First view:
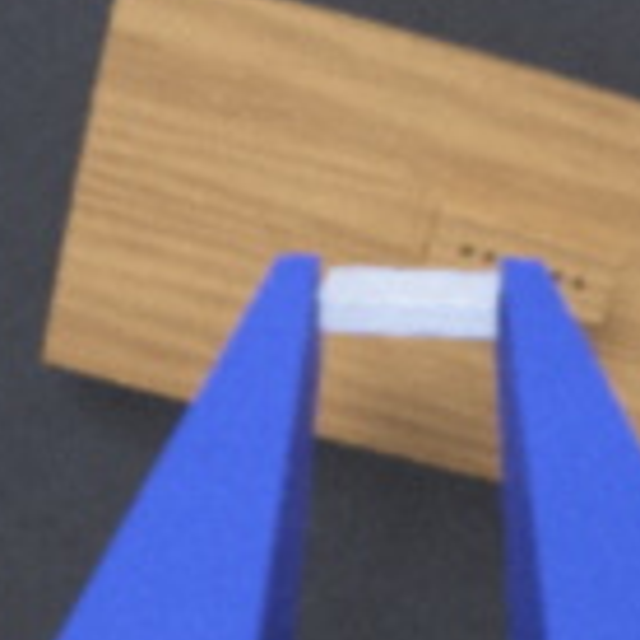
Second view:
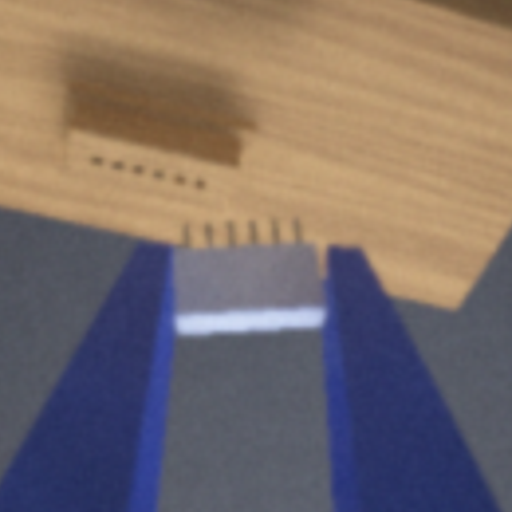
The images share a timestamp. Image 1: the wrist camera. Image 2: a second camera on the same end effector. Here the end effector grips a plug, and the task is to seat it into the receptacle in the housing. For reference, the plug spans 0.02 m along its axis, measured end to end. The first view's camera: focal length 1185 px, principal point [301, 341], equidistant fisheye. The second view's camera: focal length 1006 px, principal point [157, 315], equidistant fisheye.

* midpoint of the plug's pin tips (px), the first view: [419, 272]
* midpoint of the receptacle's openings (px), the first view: [523, 268]
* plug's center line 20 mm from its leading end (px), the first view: [405, 317]
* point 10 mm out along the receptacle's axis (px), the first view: [532, 290]
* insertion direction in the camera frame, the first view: [0.06, -0.36, 0.93]
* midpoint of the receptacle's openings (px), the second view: [148, 172]
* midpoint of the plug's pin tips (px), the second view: [241, 222]
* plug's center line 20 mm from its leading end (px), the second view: [251, 320]
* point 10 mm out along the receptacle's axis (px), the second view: [141, 214]
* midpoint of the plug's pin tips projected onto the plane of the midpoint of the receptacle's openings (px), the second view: [243, 185]
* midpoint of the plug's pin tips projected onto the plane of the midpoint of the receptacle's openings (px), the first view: [417, 253]
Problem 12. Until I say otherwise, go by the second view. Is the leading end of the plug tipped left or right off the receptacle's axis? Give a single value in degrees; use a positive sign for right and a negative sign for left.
-7
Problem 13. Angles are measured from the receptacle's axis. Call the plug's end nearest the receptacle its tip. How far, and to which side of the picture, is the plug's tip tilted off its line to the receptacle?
7° to the left
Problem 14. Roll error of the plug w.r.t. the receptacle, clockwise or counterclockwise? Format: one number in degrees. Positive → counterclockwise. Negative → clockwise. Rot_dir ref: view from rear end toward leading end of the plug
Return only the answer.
16
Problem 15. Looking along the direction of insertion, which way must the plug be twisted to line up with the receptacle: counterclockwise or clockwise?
clockwise
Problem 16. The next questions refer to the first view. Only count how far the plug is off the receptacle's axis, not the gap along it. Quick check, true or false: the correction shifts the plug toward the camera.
False
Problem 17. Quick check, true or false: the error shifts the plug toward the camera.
True
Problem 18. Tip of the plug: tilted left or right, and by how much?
Right by 6°
